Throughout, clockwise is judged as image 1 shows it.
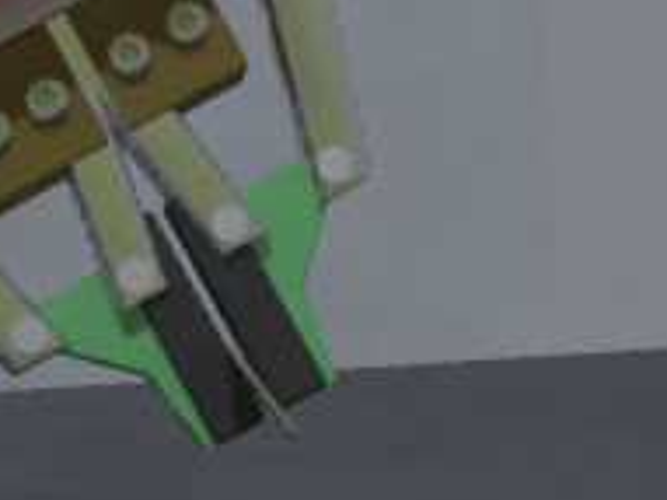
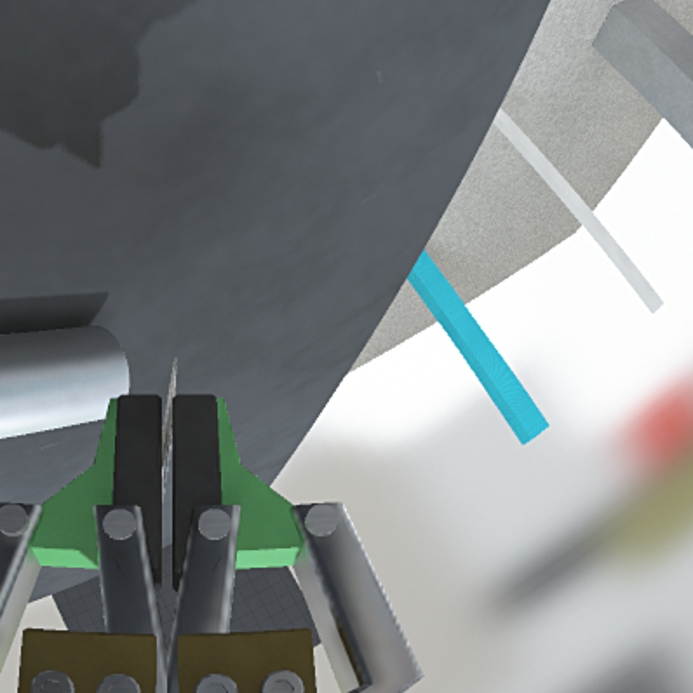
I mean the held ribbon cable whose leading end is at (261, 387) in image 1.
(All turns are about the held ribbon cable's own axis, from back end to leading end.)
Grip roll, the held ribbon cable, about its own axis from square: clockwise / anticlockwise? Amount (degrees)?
8° anticlockwise
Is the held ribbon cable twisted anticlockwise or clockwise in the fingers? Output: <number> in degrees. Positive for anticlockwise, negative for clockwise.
8
